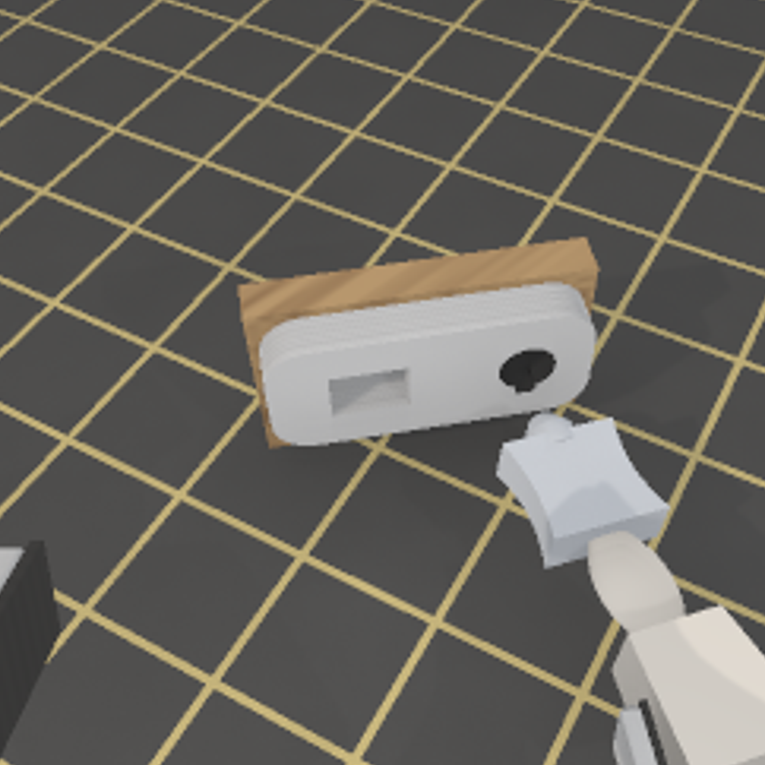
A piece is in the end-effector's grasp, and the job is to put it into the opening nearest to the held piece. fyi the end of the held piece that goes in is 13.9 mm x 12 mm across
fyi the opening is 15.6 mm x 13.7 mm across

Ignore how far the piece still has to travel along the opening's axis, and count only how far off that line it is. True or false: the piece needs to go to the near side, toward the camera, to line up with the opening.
True
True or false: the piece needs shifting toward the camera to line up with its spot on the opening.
True
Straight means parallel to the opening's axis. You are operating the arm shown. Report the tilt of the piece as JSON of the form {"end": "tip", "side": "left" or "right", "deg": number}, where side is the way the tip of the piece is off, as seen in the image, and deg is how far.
{"end": "tip", "side": "left", "deg": 10}
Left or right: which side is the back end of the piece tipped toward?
Right
